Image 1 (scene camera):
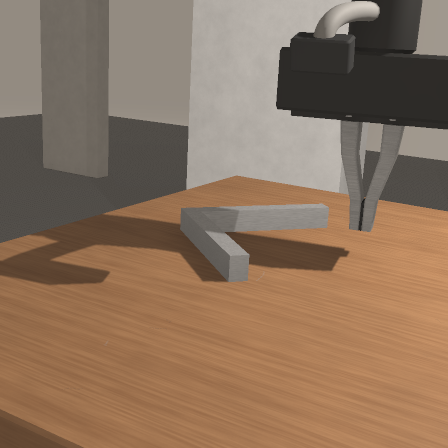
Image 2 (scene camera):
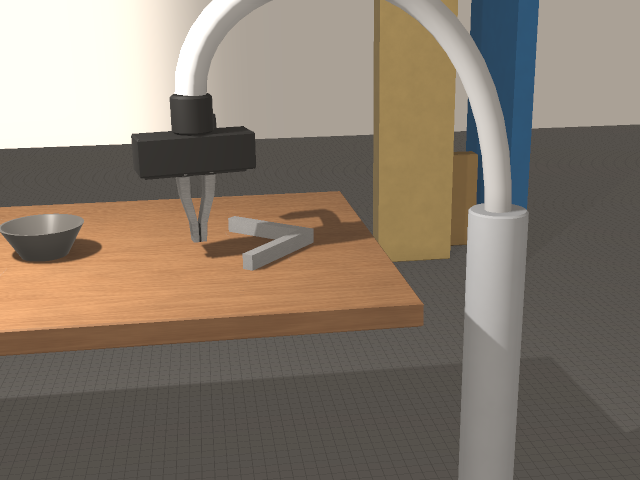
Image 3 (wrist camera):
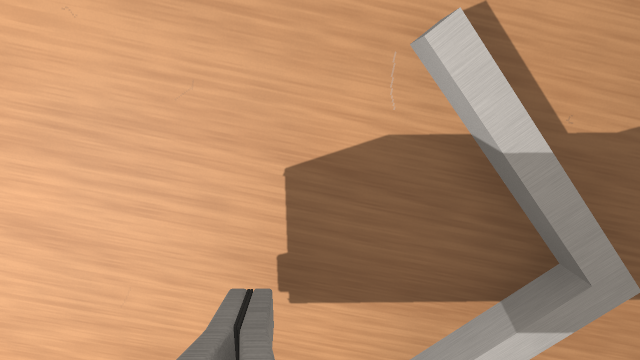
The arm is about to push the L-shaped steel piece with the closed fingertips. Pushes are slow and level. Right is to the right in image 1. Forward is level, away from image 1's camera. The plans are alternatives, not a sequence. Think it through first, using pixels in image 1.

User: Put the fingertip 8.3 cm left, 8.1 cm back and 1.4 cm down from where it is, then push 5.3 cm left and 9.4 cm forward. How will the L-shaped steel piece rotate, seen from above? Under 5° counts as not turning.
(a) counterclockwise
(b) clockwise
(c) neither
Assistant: Center of mass: [237, 228]
Path: [268, 270] to [200, 230]
Looking along the push, its line passes 3.4 cm left of the center of mass.
Pushing on the left turns it clockwise.
Answer: b

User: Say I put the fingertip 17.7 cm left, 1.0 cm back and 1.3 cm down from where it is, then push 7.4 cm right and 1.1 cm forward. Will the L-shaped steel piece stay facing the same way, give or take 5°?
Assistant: Center of mass: [237, 228]
Path: [151, 235] to [239, 236]
Looking along the push, its line passes 2.5 cm right of the center of mass.
Pushing on the right turns it counterclockwise.
Answer: No

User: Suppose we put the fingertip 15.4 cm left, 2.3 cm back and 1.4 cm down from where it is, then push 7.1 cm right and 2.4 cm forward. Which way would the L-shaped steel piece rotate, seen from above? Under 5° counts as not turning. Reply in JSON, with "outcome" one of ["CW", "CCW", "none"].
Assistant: Center of mass: [237, 228]
Path: [178, 242] to [263, 238]
Looking along the push, its line passes 3.0 cm right of the center of mass.
Pushing on the right turns it counterclockwise.
Answer: {"outcome": "CCW"}

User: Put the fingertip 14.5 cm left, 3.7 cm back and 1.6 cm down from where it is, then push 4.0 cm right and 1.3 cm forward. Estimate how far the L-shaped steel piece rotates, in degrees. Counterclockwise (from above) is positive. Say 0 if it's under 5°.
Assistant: Center of mass: [237, 228]
Path: [187, 251] to [236, 248]
Looking along the push, its line passes 4.7 cm right of the center of mass.
Pushing on the right turns it counterclockwise.
Answer: 18

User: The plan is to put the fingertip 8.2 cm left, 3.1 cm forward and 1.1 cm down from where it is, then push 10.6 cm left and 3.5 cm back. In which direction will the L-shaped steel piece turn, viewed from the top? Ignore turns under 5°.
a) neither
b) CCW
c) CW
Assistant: Center of mass: [237, 228]
Path: [262, 225] to [139, 230]
Looking along the push, its line passes 0.1 cm left of the center of mass.
That leaves almost no lever to turn it.
Answer: a
